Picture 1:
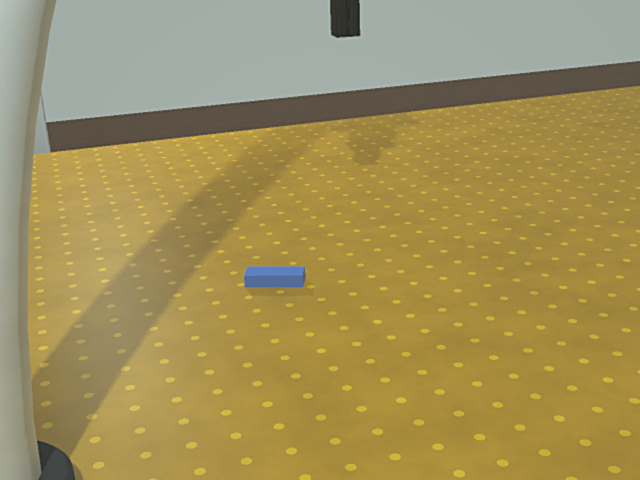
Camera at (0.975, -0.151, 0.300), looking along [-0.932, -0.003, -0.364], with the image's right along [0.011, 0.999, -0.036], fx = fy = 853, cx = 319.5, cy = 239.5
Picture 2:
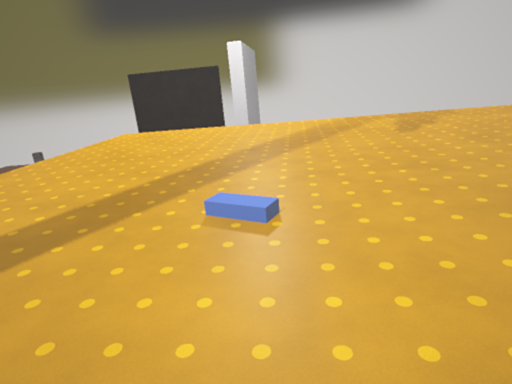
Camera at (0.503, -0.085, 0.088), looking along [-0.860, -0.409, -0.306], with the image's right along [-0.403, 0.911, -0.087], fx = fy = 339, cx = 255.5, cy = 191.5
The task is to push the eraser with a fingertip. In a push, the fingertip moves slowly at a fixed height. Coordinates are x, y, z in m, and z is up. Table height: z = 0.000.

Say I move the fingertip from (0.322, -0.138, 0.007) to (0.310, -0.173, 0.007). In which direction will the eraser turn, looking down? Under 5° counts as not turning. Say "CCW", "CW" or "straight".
straight

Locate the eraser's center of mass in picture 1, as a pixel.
(274, 276)
